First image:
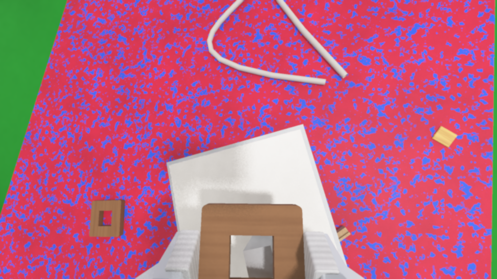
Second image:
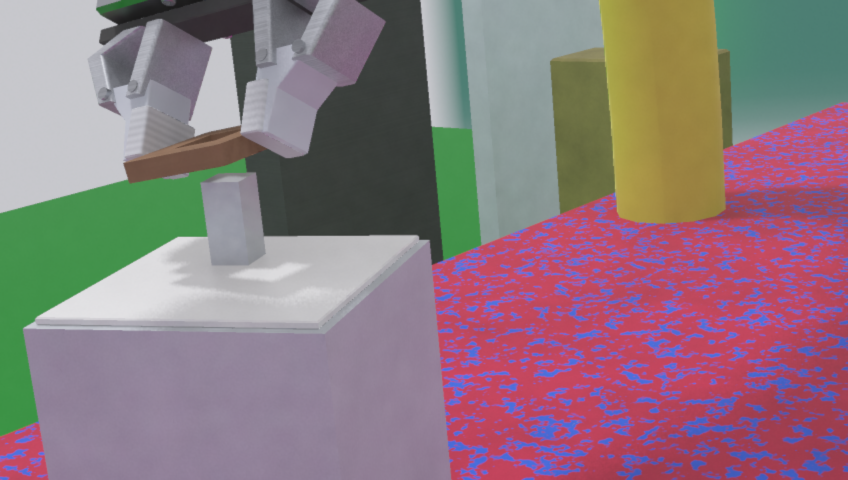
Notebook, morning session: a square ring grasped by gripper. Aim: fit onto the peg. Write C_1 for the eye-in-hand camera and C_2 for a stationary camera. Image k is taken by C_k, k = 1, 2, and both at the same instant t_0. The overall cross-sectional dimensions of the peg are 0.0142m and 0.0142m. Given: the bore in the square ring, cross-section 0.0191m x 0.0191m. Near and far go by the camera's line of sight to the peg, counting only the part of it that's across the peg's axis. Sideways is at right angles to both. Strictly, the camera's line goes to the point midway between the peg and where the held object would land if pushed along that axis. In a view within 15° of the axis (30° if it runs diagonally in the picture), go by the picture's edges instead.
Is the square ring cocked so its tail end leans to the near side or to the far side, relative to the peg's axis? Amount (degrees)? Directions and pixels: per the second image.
5 deg to the far side
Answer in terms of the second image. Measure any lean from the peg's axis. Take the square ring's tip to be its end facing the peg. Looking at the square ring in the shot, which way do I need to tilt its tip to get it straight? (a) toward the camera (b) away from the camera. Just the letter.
b
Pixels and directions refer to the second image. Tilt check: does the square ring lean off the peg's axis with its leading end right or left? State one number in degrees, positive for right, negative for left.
+9
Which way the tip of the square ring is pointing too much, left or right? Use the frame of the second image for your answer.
It points too much to the right.
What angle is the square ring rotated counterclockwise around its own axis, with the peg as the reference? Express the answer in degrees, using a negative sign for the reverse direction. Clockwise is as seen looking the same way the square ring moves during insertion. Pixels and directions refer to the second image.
-14
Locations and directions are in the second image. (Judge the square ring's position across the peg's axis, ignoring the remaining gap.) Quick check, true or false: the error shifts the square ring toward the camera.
True
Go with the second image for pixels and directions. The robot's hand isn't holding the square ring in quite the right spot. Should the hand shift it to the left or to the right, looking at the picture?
It should shift it to the right.
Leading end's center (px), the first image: [251, 254]
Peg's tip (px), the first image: [260, 263]
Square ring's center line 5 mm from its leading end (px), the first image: [251, 258]
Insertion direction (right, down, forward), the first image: [0.19, 0.16, 0.97]
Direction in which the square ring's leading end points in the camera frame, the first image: [0.02, 0.20, 0.98]
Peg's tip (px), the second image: [228, 177]
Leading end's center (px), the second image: [218, 158]
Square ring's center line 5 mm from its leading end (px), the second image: [214, 143]
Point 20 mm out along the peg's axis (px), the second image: [221, 119]
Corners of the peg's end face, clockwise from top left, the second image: [200, 182], [218, 173], [255, 172], [238, 181]
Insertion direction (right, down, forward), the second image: [0.09, 0.96, 0.25]
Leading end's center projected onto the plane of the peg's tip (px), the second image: [221, 182]
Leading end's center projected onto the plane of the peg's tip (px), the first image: [254, 248]
